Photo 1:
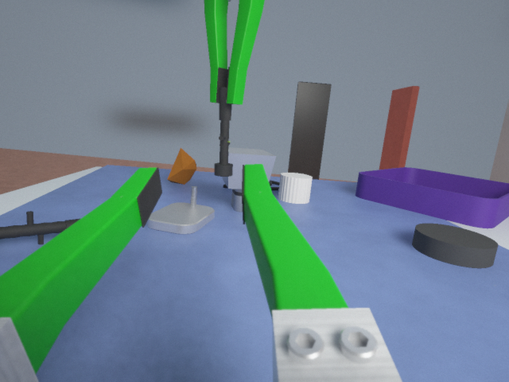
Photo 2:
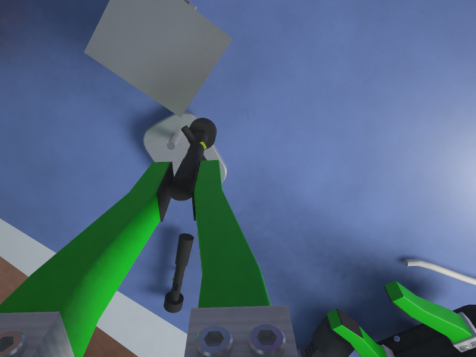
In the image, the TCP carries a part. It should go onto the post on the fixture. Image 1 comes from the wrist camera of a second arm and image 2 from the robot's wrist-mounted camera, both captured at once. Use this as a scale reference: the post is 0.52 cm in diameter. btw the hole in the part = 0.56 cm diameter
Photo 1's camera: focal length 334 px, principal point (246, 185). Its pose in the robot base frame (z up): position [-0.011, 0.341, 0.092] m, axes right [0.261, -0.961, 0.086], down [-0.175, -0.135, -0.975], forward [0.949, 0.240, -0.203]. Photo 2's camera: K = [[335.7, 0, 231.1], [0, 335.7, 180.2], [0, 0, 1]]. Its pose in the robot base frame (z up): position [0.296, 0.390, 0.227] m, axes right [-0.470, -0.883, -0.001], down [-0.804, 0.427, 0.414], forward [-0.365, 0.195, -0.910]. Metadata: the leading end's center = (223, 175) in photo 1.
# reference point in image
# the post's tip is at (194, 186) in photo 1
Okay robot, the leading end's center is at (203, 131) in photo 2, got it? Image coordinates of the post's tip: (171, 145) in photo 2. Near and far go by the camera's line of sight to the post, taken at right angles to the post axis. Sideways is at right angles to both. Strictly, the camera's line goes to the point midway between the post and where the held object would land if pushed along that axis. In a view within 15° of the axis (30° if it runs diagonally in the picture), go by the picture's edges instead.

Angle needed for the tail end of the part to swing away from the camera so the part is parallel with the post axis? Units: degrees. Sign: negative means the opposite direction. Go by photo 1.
0
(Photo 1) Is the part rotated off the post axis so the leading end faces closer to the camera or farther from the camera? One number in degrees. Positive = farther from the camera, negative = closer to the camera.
0
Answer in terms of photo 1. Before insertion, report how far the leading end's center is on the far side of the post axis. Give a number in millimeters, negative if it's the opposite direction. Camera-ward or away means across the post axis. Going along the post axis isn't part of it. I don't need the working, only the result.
-7
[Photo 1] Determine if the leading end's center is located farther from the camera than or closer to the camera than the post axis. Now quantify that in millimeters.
7 mm closer
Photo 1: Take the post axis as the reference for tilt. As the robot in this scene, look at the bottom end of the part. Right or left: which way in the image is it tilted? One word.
right
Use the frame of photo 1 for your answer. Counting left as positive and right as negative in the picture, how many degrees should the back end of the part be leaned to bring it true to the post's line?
-2°
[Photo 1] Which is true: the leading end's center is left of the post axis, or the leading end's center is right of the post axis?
right
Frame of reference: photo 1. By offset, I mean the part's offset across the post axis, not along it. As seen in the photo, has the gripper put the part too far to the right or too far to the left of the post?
It has put it too far to the right.
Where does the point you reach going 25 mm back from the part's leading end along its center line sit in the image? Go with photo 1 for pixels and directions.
(224, 145)
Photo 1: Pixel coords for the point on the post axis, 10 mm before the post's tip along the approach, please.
(194, 175)
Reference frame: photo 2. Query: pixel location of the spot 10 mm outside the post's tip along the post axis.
(168, 151)
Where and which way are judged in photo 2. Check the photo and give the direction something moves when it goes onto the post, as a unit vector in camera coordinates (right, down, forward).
[0.00, -0.41, 0.91]
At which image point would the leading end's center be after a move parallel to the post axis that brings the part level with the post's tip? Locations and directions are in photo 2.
(204, 124)
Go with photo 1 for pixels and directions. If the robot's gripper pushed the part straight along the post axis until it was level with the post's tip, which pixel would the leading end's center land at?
(222, 190)
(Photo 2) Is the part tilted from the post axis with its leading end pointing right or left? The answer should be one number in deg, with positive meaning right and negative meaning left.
+1
